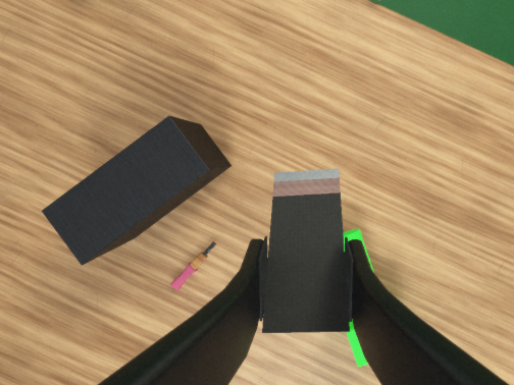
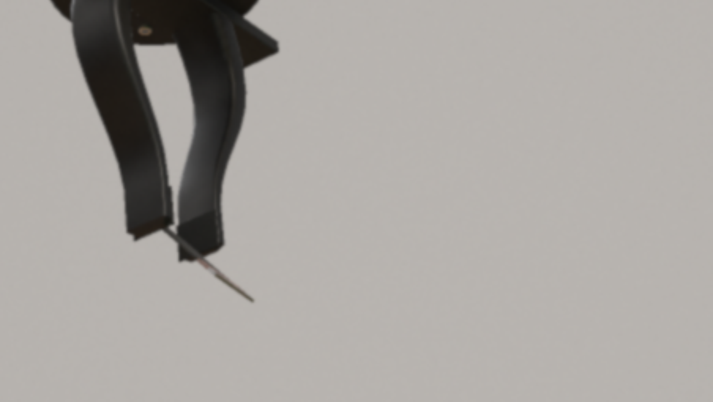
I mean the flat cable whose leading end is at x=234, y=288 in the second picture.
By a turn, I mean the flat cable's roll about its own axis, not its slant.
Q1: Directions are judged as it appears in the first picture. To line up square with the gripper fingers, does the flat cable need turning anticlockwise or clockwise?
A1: clockwise
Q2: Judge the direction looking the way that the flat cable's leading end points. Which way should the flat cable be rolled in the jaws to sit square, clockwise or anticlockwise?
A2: clockwise
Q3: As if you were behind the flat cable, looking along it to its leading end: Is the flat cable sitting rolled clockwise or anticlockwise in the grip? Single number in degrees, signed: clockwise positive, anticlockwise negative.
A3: -6.9
